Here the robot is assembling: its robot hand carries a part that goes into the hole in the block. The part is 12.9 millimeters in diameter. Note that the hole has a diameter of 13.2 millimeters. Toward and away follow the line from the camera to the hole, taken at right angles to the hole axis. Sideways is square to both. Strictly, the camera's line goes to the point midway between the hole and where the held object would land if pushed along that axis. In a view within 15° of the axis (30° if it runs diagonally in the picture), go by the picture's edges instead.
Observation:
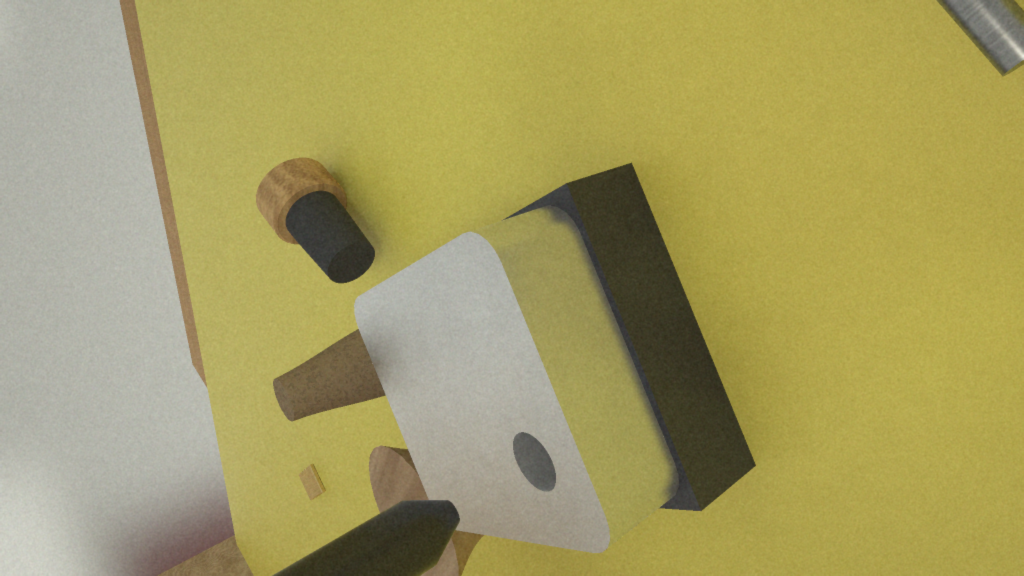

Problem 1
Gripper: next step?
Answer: It's lined up and straight, so push it straight in.
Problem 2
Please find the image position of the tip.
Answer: [452, 511]
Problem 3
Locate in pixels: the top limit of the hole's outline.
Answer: [517, 433]
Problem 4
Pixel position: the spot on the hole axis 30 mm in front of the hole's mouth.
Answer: [410, 538]
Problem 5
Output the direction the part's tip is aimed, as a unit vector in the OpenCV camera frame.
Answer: [0.76, -0.31, 0.57]
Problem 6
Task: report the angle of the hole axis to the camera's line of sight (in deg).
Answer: 60
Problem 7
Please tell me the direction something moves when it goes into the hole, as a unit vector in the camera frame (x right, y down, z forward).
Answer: [0.76, -0.31, 0.57]
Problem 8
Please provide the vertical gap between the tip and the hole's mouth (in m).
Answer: 0.021
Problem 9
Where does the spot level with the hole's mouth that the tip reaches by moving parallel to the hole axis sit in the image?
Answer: [533, 461]
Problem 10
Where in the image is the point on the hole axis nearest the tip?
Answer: [452, 512]
